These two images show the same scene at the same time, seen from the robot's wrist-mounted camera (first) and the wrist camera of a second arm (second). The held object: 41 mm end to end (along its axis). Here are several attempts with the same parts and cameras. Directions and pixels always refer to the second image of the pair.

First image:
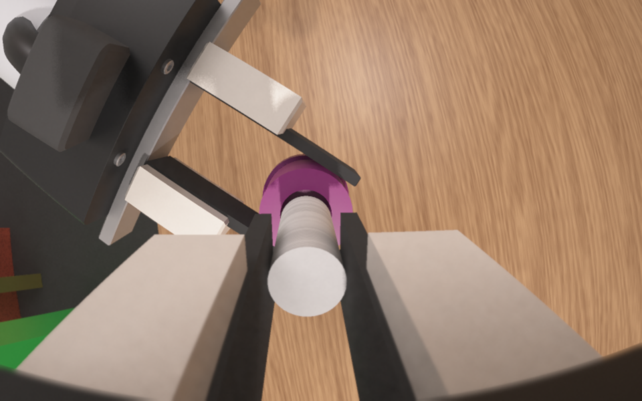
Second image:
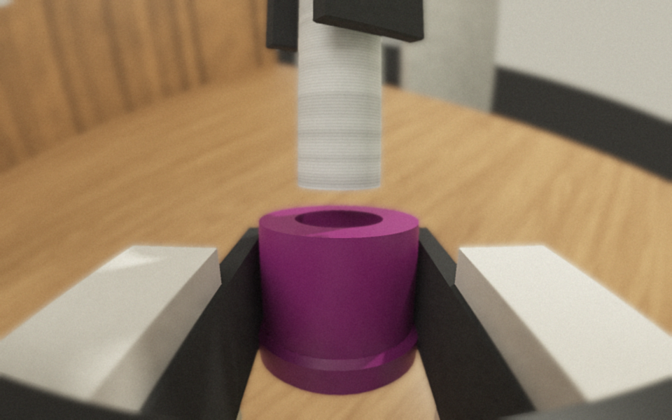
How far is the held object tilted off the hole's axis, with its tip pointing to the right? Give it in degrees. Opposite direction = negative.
0
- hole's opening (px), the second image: (338, 217)

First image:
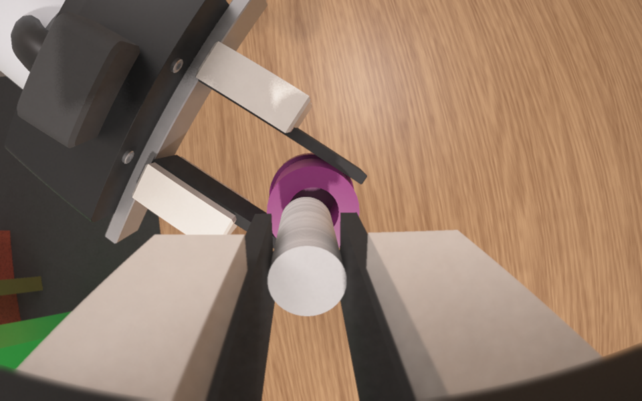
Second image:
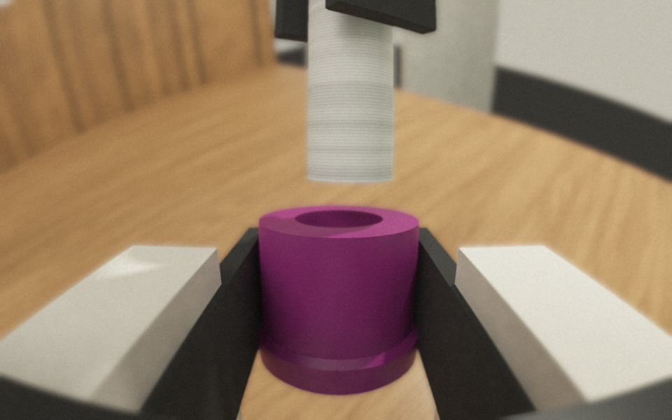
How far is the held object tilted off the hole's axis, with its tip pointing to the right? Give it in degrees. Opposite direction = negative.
0
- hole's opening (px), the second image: (338, 217)

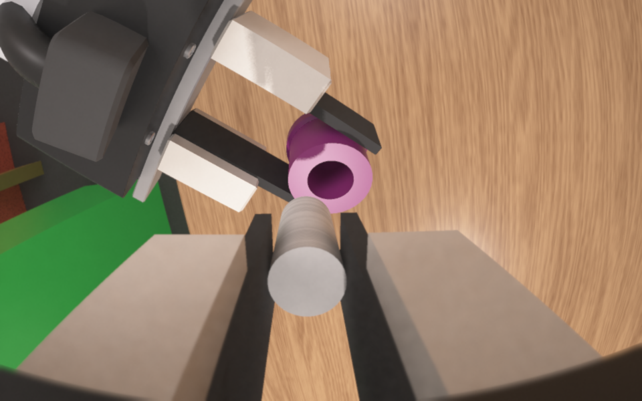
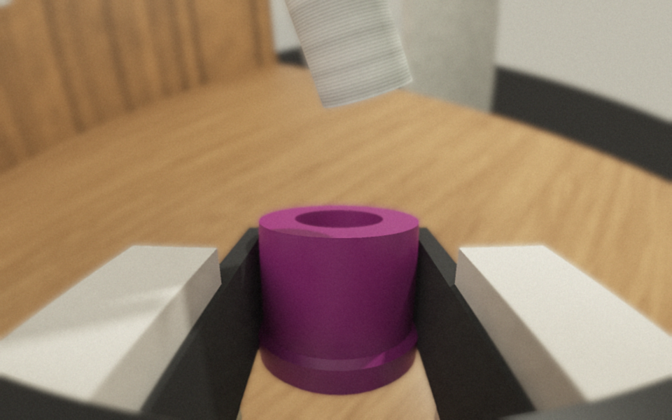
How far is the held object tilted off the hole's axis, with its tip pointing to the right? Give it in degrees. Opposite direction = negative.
18
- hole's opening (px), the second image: (338, 217)

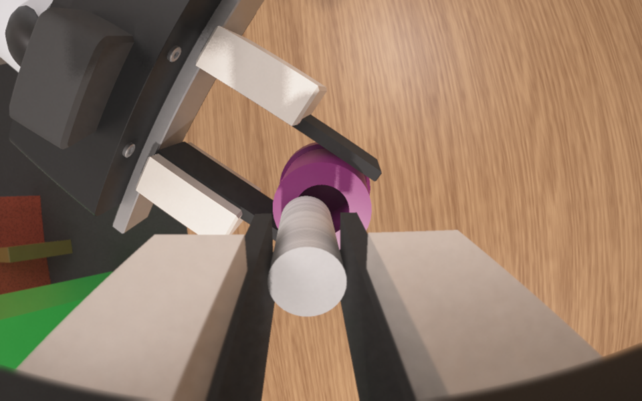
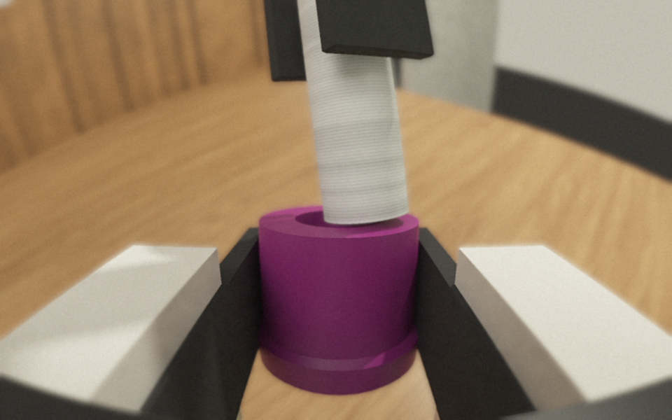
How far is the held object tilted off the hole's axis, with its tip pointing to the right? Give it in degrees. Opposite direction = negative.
7
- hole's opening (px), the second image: (338, 217)
